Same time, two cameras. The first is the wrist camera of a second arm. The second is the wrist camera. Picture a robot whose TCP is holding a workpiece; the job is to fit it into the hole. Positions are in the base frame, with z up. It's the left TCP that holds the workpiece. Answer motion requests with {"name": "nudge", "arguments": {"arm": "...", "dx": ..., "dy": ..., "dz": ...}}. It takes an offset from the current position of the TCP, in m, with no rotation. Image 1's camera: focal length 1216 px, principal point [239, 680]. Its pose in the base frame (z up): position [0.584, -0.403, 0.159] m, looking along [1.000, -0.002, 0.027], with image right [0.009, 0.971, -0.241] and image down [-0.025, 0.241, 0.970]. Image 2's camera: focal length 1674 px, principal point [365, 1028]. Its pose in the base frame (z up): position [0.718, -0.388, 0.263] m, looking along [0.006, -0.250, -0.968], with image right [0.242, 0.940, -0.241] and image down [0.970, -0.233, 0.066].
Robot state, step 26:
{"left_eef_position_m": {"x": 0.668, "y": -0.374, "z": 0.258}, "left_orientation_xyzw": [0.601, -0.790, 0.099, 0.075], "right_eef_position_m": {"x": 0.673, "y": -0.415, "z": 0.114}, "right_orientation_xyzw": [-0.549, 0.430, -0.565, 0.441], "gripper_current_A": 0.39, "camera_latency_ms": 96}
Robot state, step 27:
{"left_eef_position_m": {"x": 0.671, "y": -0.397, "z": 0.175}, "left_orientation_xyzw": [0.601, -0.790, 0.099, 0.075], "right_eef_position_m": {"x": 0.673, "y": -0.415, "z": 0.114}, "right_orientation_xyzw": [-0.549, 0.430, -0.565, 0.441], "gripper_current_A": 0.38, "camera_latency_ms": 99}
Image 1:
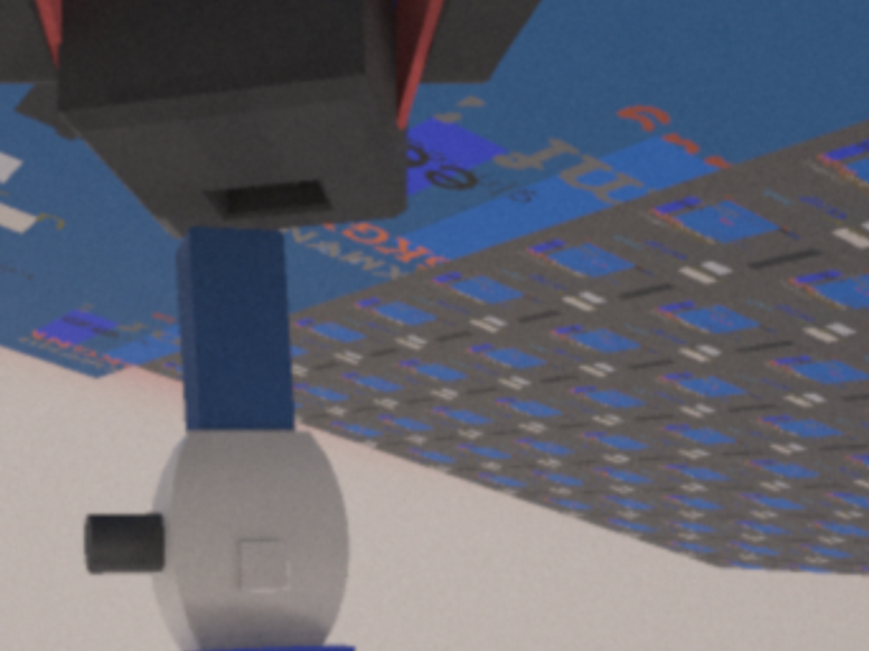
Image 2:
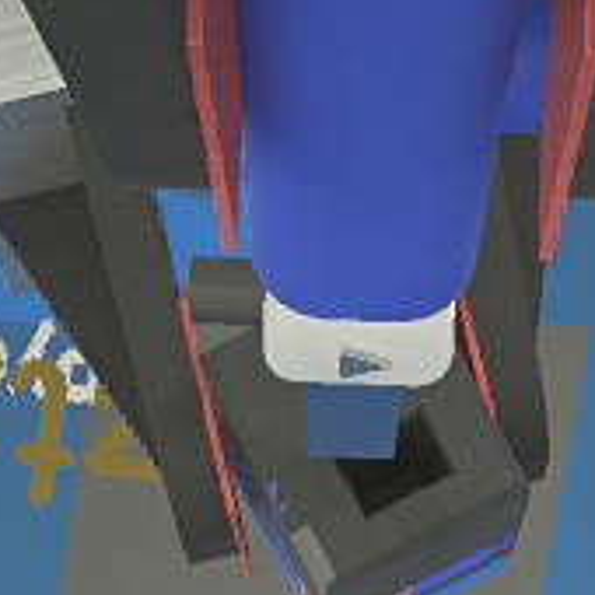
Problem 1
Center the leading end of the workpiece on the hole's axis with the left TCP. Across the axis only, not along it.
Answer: {"name": "nudge", "arguments": {"arm": "left", "dx": 0.002, "dy": 0.003, "dz": -0.001}}
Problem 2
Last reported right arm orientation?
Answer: [-0.549, 0.430, -0.565, 0.441]
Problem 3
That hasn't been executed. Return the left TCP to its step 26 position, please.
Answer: {"name": "nudge", "arguments": {"arm": "left", "dx": -0.003, "dy": 0.023, "dz": 0.083}}
